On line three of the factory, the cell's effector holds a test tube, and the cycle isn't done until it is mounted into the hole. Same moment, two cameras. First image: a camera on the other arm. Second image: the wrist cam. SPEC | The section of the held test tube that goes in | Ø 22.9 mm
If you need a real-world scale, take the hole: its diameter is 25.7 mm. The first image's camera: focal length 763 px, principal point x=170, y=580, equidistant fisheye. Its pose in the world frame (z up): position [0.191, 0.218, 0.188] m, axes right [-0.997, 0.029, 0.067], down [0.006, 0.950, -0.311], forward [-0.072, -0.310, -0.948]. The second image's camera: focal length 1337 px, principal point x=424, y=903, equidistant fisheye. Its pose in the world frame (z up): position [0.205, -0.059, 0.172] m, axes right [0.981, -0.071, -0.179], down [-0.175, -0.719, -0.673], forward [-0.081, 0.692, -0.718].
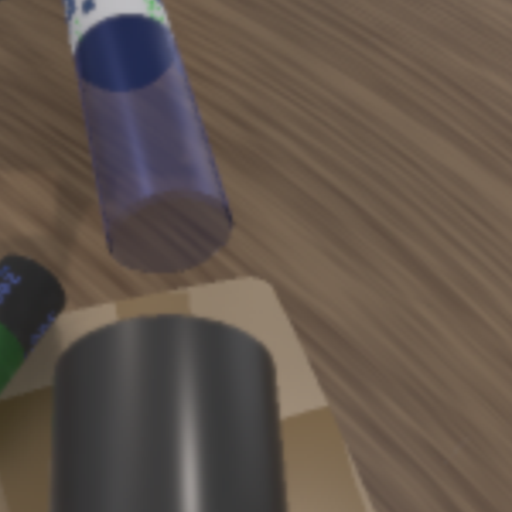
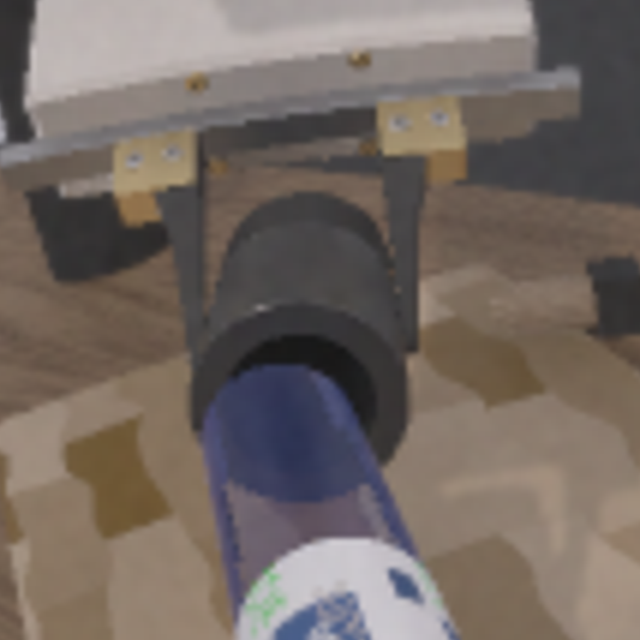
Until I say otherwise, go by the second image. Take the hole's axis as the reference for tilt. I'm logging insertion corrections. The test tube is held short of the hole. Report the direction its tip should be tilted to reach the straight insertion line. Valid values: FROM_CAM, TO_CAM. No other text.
TO_CAM

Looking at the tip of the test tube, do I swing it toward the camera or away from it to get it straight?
Toward

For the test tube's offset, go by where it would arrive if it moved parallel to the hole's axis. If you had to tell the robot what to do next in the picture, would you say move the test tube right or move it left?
I'd say move it right.

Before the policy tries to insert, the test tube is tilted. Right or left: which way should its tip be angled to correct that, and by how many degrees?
Right, 8.3 degrees

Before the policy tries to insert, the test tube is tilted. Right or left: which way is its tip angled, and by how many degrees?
Left, 8.3 degrees

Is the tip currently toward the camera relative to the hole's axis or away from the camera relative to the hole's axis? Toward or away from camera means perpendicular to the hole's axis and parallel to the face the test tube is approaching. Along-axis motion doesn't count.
Toward

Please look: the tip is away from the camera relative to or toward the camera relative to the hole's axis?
Toward
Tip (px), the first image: x=171, y=238
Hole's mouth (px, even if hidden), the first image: x=164, y=375
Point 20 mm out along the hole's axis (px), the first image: x=162, y=282
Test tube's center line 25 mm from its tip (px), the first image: x=149, y=147
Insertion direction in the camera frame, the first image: [0.03, 0.97, -0.26]
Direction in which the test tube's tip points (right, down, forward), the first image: [0.17, 0.95, -0.26]
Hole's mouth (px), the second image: x=299, y=405
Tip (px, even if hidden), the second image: x=278, y=434
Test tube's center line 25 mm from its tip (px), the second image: x=300, y=503
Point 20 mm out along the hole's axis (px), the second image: x=297, y=453
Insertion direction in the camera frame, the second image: [-0.06, -0.68, 0.73]
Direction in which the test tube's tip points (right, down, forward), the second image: [-0.21, -0.66, 0.72]
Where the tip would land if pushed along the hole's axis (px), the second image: x=283, y=374
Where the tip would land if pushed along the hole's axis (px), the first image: x=175, y=357

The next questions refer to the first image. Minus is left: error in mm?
1.8 mm

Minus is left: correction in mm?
-1.8 mm
